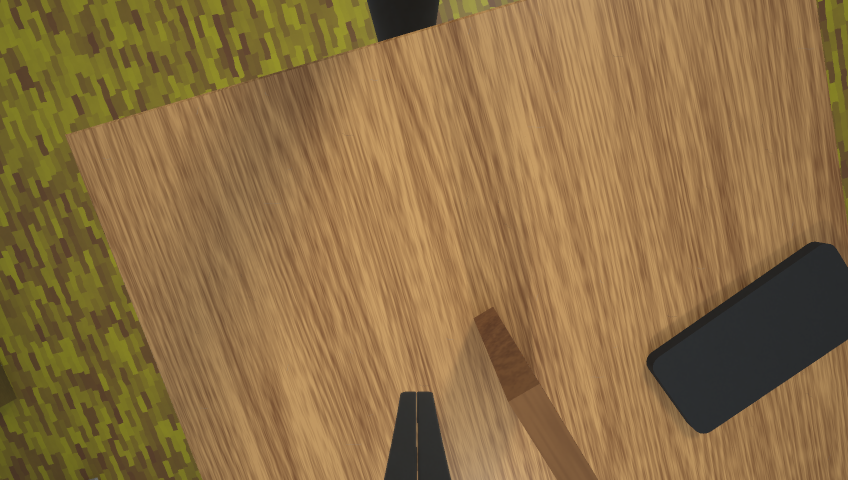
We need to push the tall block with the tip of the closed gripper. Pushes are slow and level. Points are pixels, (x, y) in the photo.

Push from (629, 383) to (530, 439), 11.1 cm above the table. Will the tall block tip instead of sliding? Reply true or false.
true
